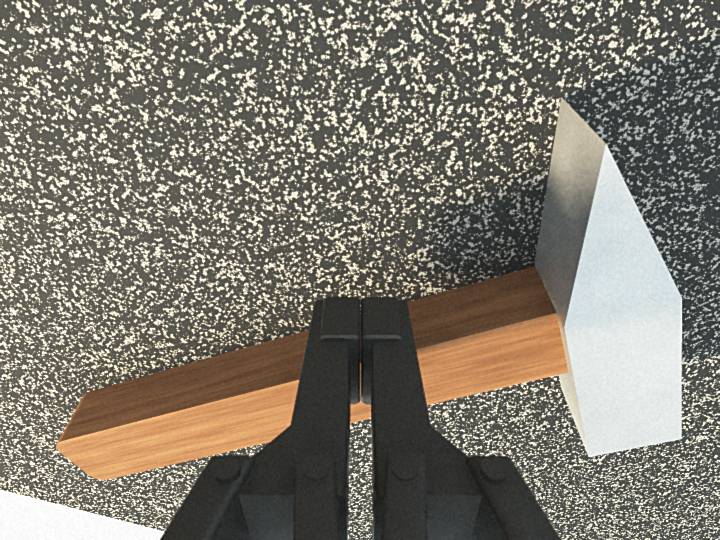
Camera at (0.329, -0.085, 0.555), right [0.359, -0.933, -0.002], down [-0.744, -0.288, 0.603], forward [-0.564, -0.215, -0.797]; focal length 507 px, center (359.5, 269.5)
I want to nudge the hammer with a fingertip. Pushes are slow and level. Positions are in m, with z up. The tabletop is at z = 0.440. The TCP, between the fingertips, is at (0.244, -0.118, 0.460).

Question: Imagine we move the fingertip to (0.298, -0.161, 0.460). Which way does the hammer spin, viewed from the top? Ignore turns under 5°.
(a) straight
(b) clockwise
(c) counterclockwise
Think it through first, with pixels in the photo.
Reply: The push goes from (360, 331) to (635, 213).
In the photo, it goes mostly right.
The center of mass is at (573, 329). Projected to the push's height, it's at (582, 350).
The push's line passes above the center of mass.
Pushing right, above the center of mass, turns it clockwise.
Answer: b
